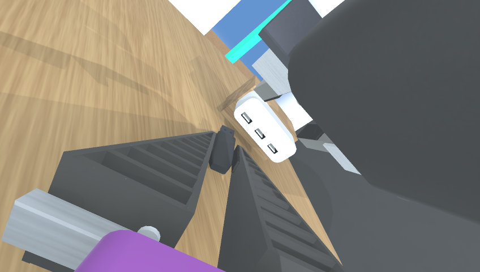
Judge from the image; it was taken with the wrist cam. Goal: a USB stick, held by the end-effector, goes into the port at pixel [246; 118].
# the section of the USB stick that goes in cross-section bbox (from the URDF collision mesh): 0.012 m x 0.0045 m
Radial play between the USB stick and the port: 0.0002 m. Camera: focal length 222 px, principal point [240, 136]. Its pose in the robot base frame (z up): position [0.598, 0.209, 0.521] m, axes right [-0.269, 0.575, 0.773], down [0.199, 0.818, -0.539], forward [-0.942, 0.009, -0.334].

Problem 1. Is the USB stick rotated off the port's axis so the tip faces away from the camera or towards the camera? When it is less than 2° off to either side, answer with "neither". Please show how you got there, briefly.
If it were straight, the USB stick would be seen about 26° from end-on
It's seen about 34° from end-on
Its rear end leans 34 - 26 = 8° away from the camera, so its tip points towards the camera
So: Towards
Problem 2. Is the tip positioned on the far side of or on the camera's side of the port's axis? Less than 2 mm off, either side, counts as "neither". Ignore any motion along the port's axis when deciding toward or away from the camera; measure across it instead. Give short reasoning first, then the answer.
Tip at [227, 129], port at [246, 118]
Gap along the axis ≈ 25.0 mm
Pushed straight in, it lands at [230, 118]
Its miss has a component of 3.2 px away from the camera
Scale that way ≈ 0.97 px/mm
Offset = 3.2 / 0.97 = 3.3 mm
So: Far side
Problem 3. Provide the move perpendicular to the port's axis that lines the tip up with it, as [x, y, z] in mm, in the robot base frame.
[-3.0, 8.7, 12.4]
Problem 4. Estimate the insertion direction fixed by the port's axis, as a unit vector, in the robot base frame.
[-0.95, -0.33, 0.00]
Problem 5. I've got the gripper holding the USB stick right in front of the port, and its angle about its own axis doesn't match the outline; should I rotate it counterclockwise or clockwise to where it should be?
Rotate it 22° clockwise.
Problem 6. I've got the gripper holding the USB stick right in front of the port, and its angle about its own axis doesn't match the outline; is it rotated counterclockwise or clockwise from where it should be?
It's rotated 22° counterclockwise from where it should be.
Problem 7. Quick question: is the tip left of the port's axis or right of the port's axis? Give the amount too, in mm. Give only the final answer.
Left, 15.1 mm
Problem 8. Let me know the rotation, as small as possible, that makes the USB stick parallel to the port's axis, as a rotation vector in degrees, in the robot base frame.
[2, -5, -5]
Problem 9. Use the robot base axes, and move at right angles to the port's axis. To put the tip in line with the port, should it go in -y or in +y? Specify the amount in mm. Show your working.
Move right ≈ 15.1 mm, along [-0.25, 0.71, 0.65]
Move away from the camera ≈ -3.3 mm, along [-0.21, 0.62, -0.76]
y: 15.1 × 0.71 + -3.3 × 0.62 = 8.7 mm
So: +y, 8.7 mm
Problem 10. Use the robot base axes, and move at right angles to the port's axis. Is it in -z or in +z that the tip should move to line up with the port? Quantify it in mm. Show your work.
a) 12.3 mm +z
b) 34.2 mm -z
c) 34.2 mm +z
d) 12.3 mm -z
Move right ≈ 15.1 mm, along [-0.25, 0.71, 0.65]
Move away from the camera ≈ -3.3 mm, along [-0.21, 0.62, -0.76]
z: 15.1 × 0.65 + -3.3 × -0.76 = 12.3 mm
So: a
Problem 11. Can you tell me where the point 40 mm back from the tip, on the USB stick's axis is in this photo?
[220, 159]
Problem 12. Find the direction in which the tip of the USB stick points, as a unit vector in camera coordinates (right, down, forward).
[0.08, -0.56, 0.82]
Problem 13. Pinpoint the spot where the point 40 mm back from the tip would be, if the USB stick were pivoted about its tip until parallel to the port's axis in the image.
[221, 154]
